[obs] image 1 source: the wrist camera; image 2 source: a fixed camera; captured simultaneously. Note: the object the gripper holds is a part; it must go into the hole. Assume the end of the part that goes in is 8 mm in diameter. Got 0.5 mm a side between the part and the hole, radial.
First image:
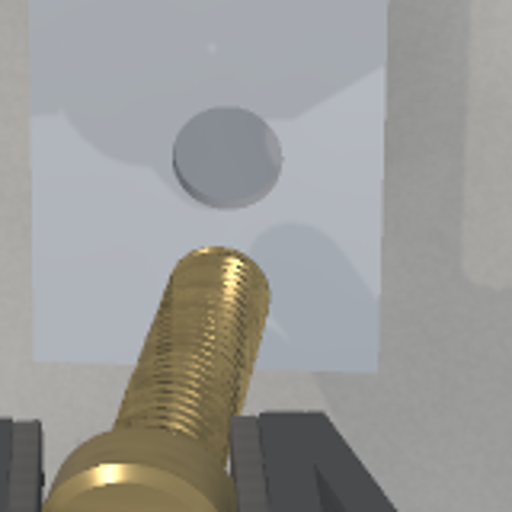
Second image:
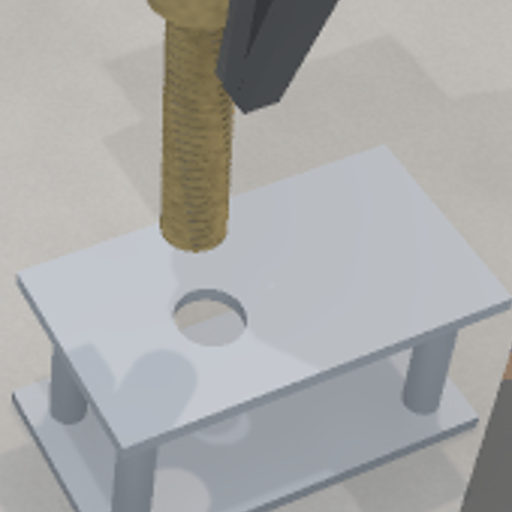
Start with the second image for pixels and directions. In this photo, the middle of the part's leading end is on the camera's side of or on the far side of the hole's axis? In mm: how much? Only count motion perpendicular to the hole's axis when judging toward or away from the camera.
2.4 mm to the camera's side

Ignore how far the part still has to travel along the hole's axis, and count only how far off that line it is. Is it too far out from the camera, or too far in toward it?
Too far in toward the camera, 2.4 mm.

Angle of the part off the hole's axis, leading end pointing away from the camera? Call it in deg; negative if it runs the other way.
-4

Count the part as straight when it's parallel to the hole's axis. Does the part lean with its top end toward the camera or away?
away
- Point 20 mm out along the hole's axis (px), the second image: x=224, y=206
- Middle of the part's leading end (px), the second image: x=193, y=230
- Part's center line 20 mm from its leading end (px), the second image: x=199, y=97
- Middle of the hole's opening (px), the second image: x=210, y=317
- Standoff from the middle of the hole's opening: 17.9 mm
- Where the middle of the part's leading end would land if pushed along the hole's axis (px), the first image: x=228, y=204

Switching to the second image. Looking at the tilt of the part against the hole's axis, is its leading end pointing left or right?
Right

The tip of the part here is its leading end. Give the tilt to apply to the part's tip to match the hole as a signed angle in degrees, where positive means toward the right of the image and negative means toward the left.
-3°
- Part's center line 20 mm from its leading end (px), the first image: x=180, y=412
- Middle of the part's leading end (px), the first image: x=219, y=292
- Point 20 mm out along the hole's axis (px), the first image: x=217, y=254
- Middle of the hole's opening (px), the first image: x=227, y=158
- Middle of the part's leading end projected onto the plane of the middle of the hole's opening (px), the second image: x=181, y=328
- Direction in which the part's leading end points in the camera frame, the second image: [0.03, 0.81, 0.58]
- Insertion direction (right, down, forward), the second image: [-0.01, 0.76, 0.65]
